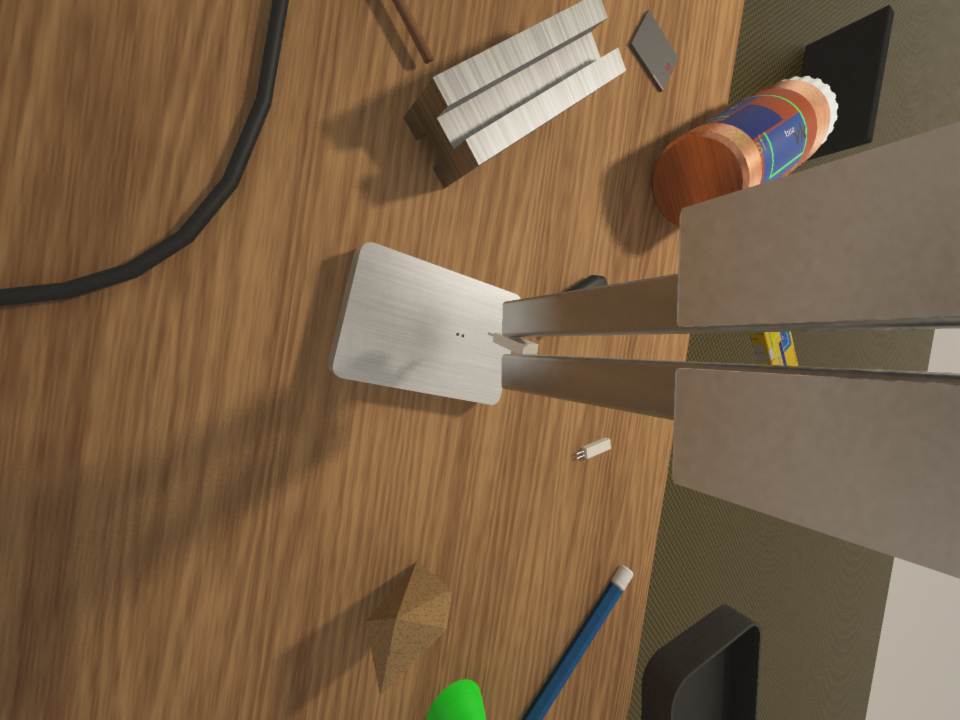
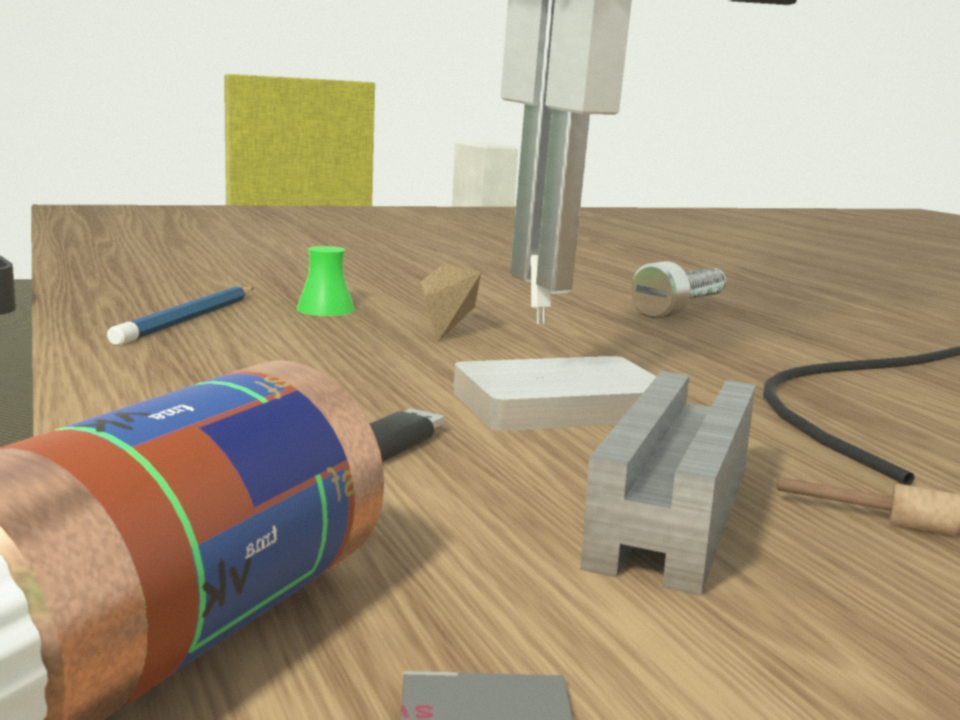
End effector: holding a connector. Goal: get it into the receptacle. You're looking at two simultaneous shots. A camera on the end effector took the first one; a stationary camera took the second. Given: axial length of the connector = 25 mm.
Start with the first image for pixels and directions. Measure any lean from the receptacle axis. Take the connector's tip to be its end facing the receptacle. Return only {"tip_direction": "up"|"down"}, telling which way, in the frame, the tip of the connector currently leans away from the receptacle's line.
{"tip_direction": "up"}

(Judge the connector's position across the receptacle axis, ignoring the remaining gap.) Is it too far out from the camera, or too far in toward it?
Too far out from the camera, 2 mm.

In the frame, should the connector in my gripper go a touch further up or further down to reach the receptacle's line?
down

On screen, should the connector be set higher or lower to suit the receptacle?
lower
